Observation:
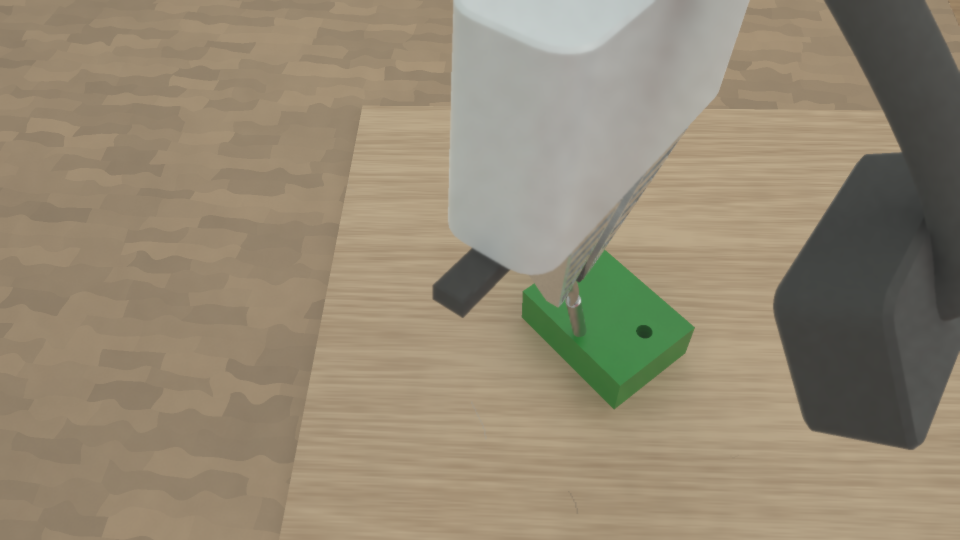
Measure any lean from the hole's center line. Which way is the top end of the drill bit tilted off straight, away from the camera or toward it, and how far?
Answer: Toward the camera, 13 degrees
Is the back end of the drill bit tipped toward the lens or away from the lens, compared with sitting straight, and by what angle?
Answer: Toward the lens, 13°
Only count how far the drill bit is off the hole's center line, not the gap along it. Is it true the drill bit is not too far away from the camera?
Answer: Yes
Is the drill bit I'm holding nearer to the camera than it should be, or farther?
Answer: It's nearer than it should be.
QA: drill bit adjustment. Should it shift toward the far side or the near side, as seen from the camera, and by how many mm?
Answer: Far side, 8 mm
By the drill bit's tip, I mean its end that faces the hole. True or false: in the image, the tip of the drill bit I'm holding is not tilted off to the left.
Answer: True
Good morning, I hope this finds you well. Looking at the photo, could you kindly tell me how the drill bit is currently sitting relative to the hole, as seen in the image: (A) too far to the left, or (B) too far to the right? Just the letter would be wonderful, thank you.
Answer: A
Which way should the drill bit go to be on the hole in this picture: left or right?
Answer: right
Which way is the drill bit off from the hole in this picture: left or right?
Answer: left
